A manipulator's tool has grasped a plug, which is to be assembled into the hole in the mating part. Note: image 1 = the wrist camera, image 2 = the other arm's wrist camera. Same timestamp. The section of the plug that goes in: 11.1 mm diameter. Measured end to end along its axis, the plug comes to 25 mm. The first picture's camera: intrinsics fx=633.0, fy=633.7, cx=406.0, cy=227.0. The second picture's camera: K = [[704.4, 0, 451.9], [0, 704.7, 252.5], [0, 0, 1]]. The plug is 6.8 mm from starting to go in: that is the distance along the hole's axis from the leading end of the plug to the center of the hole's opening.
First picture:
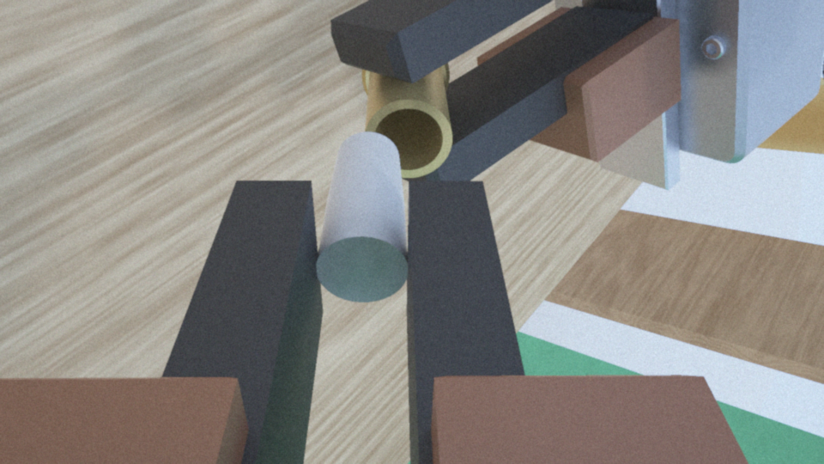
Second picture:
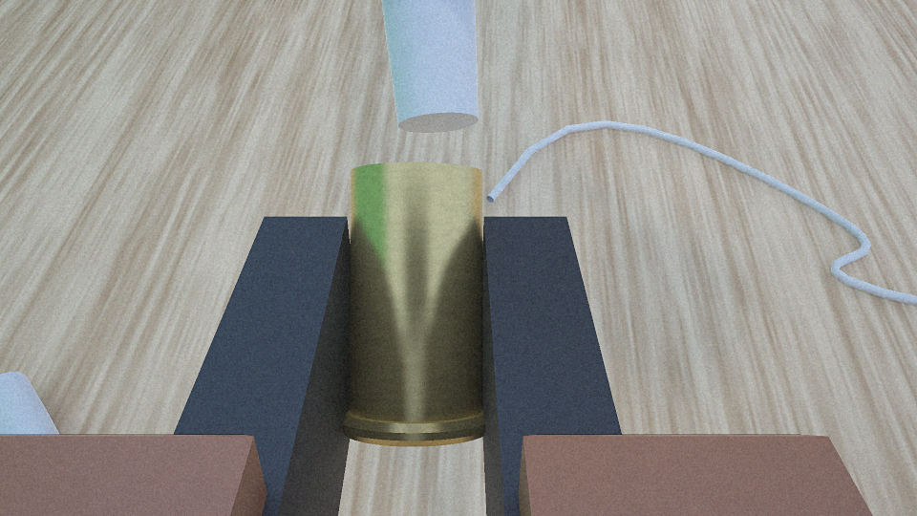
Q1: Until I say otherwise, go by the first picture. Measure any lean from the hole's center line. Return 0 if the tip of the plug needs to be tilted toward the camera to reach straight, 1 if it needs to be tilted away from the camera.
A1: 1
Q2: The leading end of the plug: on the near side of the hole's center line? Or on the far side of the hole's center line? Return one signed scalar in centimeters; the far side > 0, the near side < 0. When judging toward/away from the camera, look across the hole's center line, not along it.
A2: -0.04
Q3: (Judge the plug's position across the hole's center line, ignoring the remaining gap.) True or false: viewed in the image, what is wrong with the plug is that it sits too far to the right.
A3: False
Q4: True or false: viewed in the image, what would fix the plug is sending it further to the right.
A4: True
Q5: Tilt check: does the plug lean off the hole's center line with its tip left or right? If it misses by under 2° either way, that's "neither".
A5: neither
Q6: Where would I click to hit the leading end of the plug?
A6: (368, 158)
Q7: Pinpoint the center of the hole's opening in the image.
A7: (408, 140)
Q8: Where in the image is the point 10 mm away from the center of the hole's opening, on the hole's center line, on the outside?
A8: (409, 171)
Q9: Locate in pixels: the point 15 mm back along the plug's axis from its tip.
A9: (365, 219)
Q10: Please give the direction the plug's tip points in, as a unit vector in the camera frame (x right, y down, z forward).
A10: [-0.02, -0.65, 0.76]
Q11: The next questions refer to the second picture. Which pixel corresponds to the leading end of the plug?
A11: (438, 123)
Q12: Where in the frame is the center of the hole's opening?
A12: (416, 172)
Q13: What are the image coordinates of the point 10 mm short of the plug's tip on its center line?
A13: (431, 41)
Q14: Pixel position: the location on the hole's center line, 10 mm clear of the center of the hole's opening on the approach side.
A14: (417, 83)
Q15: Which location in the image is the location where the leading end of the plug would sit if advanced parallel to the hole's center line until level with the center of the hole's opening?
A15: (438, 179)
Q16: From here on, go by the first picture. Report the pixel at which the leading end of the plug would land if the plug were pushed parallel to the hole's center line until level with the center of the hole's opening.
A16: (369, 137)
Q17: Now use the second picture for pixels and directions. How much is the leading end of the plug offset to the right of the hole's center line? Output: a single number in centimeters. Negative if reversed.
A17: +0.25
